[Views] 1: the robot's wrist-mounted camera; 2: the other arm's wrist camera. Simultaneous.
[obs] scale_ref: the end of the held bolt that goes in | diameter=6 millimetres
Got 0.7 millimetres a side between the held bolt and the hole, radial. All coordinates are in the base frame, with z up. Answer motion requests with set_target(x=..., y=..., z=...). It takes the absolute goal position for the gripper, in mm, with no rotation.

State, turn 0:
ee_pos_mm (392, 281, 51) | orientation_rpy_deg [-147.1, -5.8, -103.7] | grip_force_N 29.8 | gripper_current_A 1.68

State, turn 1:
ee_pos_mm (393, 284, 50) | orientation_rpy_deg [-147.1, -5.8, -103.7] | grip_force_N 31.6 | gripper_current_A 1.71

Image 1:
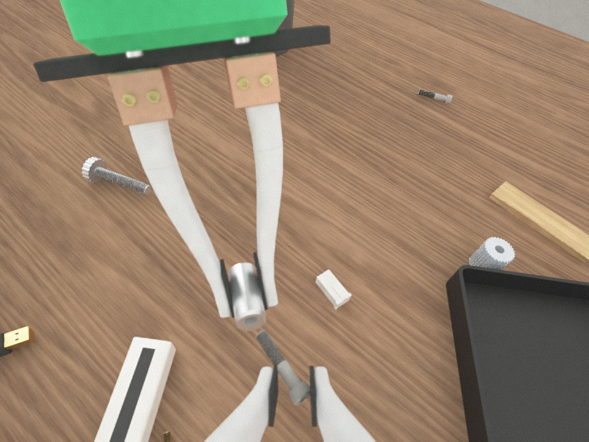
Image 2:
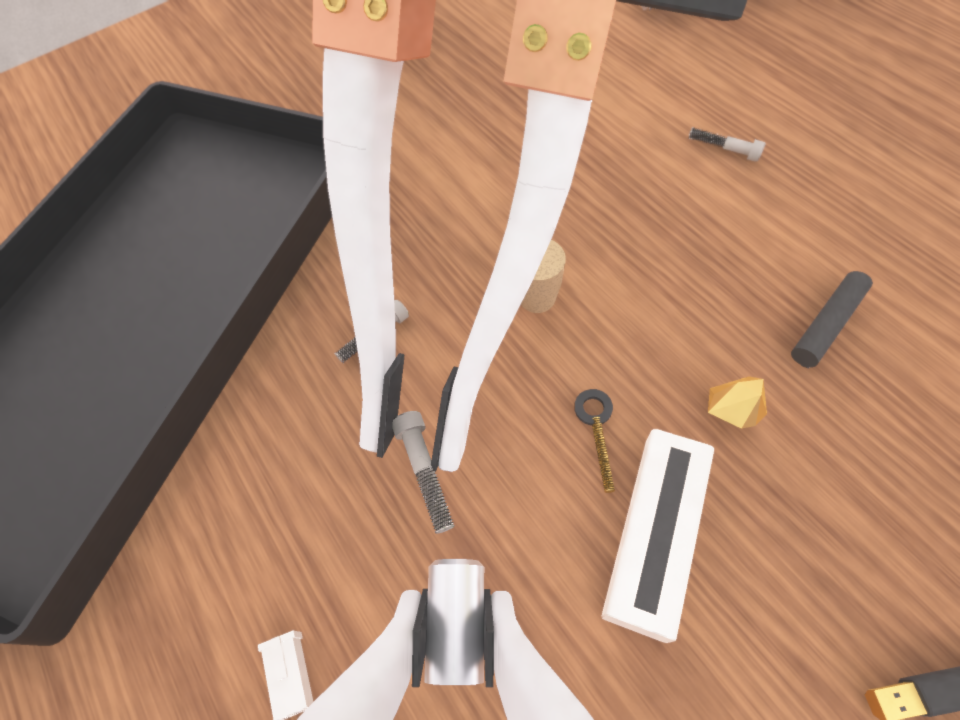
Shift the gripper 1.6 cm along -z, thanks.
set_target(x=393, y=284, z=34)
